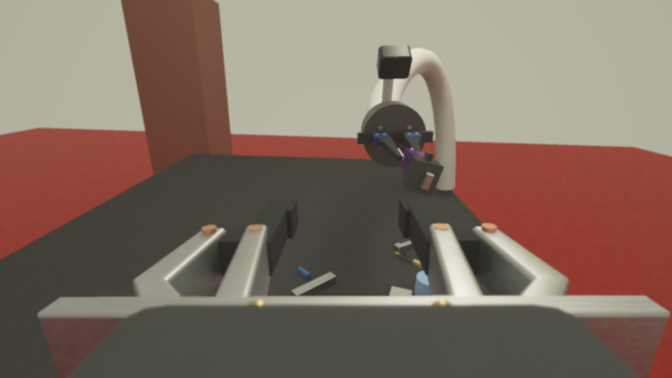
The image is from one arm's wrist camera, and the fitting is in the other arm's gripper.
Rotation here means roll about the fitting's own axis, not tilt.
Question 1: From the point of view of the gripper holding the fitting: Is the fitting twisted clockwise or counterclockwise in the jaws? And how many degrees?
17 deg counterclockwise

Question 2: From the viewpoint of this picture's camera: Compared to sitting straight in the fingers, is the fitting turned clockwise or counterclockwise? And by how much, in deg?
17 deg clockwise

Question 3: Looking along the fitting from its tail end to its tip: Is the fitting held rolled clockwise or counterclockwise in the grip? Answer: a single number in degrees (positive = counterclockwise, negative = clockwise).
+17
